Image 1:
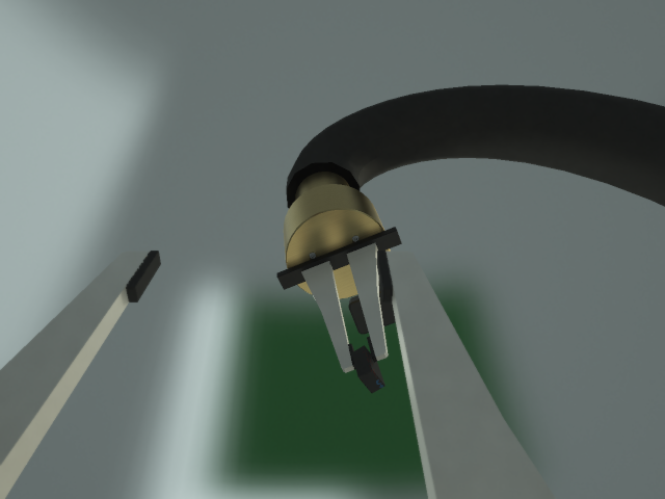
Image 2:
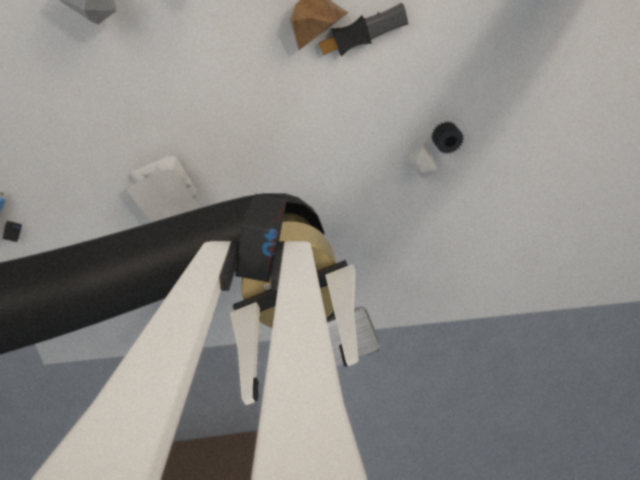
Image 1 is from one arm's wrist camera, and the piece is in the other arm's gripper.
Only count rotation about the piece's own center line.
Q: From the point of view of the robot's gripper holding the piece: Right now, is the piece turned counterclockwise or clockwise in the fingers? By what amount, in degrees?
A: 11° clockwise
